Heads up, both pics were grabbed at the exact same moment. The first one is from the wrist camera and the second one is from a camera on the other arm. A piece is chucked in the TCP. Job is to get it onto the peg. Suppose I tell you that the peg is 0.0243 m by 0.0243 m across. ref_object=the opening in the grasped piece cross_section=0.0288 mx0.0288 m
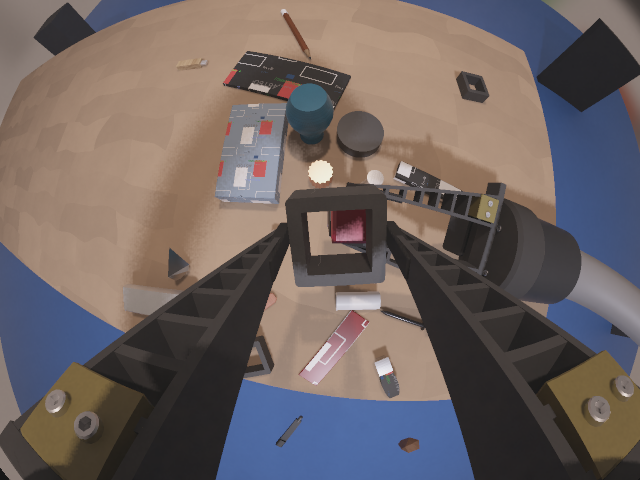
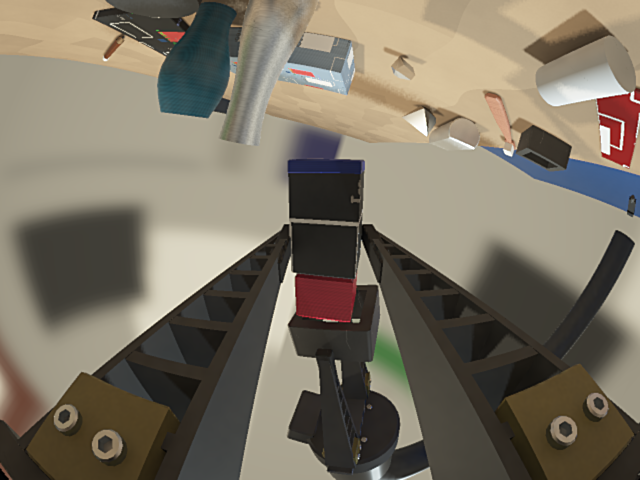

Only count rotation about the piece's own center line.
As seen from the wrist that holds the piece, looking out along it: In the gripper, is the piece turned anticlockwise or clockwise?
anticlockwise
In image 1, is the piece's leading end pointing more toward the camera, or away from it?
away
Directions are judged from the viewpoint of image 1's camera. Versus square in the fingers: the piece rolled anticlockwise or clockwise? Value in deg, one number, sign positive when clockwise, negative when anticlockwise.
-2.4
